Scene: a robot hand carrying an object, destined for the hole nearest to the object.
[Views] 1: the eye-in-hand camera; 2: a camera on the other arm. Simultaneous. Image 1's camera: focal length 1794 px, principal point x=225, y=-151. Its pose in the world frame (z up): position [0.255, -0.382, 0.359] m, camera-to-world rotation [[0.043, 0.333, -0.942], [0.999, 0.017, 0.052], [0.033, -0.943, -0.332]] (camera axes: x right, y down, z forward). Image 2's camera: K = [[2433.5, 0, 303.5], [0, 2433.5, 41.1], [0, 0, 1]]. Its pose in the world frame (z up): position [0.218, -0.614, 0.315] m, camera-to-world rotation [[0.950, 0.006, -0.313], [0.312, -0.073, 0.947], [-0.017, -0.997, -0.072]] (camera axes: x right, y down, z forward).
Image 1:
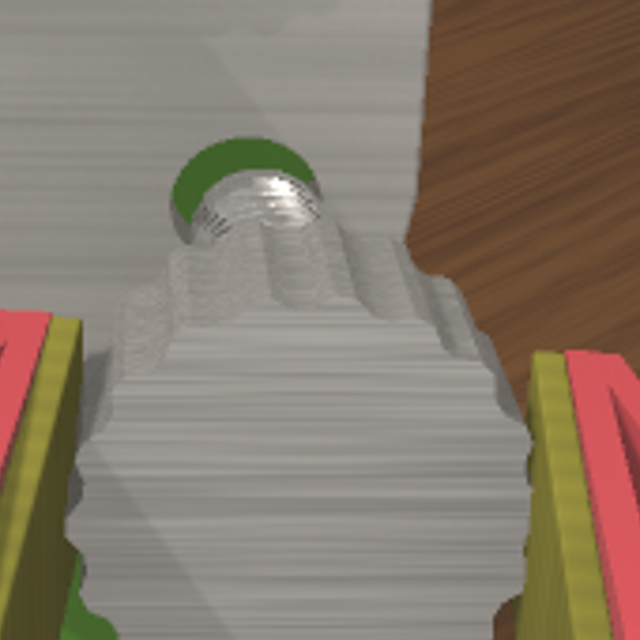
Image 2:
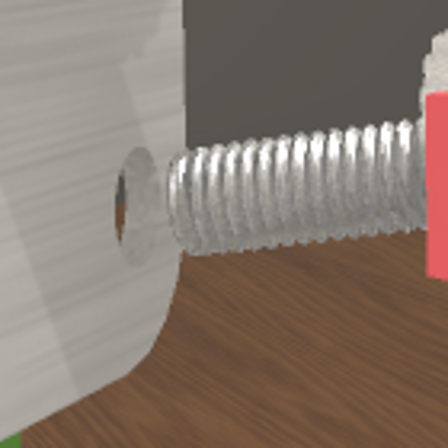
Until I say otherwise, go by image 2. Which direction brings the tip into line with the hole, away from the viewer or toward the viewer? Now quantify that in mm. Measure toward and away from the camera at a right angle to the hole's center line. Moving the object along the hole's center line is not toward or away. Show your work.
Image 2: tip at x=186, y=203, hole at x=138, y=206
Image 1: tip at x=259, y=232, hole at x=245, y=204
Let g be the gap along the axis, d the offset away from image 2's camera, and s the offset downward in image 2
s ≈ -0.5 mm
In image 2 it looks 5.1 mm out along the axis: 0.93 g + 0.38 d = 5.1
In image 1 it looks 0.9 mm across the axis (right is positive): 0.96 d - 0.27 s = 0.9
Solving: g = 5.2 mm, d = 0.8 mm
Final answer: 0.8 mm toward

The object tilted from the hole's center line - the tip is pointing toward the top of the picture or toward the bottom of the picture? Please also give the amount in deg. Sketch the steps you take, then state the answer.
Tip at x=186, y=203
20 mm back along its center line: x=361, y=181
If it were straight, that would be at x=364, y=208
The difference has a component of 27.3 px toward the top of the picture
At about 9.53 px/mm, that's 27.3 / 9.53 = 2.9 mm
Its rear end leans asin(2.9 / 20) = 8° that way, so its tip points toward the bottom of the picture
Final answer: 8 degrees down
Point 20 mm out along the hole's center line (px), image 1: x=259, y=341
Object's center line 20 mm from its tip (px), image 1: x=277, y=343
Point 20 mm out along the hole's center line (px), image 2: x=314, y=212
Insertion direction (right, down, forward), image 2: [-0.95, -0.01, 0.31]
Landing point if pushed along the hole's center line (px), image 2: x=141, y=202
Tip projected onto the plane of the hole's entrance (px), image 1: x=256, y=200

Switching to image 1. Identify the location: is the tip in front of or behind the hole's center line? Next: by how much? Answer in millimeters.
0.3 mm in front
